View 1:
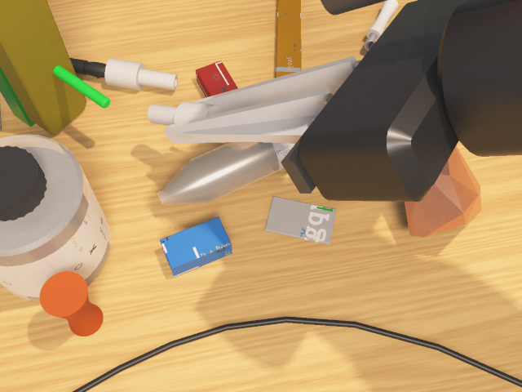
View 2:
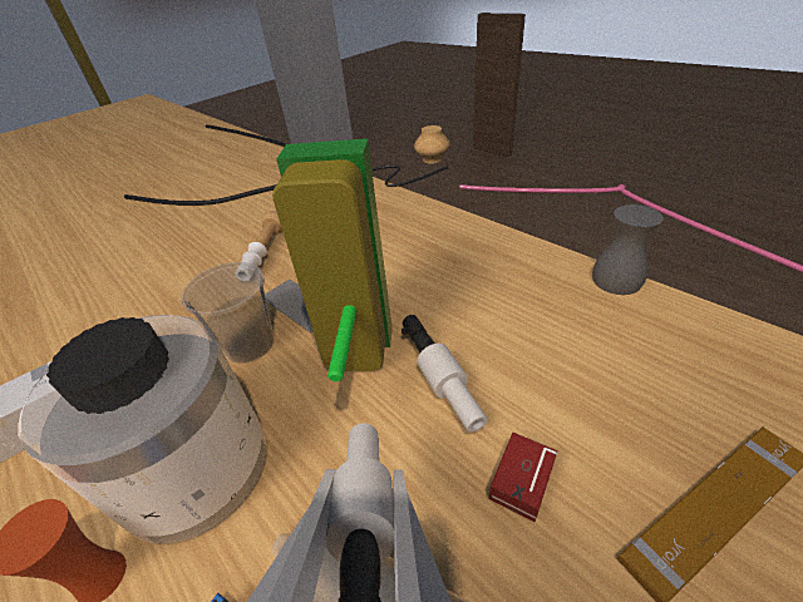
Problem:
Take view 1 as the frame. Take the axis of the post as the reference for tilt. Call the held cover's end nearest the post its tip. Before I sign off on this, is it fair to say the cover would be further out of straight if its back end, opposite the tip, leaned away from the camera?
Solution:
No
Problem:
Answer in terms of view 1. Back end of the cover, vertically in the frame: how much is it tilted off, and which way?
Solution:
18°, up
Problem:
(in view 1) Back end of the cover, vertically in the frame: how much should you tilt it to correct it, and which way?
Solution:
18°, down
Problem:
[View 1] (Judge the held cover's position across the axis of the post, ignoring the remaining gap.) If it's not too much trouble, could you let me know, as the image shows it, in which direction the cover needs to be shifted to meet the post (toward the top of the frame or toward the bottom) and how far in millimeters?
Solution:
Toward the bottom of the frame, 9.7 mm
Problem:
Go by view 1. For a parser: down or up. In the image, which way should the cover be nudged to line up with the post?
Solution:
down
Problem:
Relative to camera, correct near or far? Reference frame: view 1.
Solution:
Near
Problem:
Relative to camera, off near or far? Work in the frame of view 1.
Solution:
Far
